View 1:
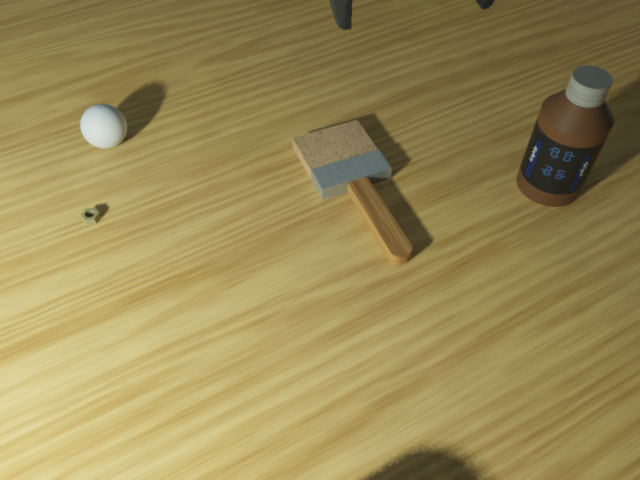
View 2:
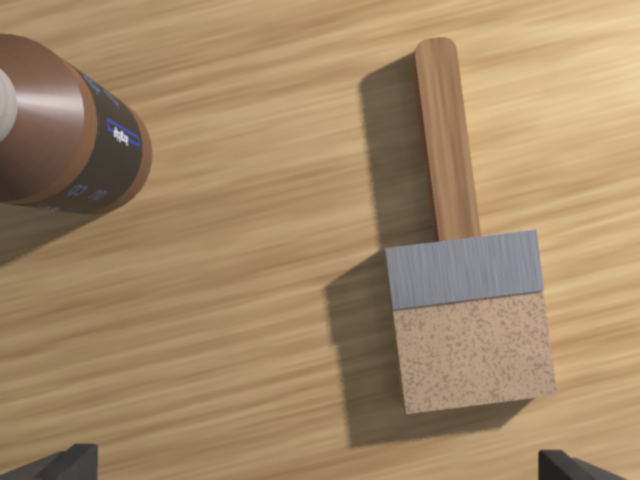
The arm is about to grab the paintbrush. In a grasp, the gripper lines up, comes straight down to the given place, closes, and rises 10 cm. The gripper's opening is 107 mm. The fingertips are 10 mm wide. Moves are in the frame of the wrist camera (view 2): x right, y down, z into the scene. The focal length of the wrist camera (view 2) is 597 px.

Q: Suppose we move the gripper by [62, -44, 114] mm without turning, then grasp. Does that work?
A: Yes

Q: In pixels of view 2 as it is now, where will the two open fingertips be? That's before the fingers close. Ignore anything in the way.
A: [338, 266] and [584, 269]

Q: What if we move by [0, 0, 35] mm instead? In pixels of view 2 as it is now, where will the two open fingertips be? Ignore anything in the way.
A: [141, 424] and [494, 429]
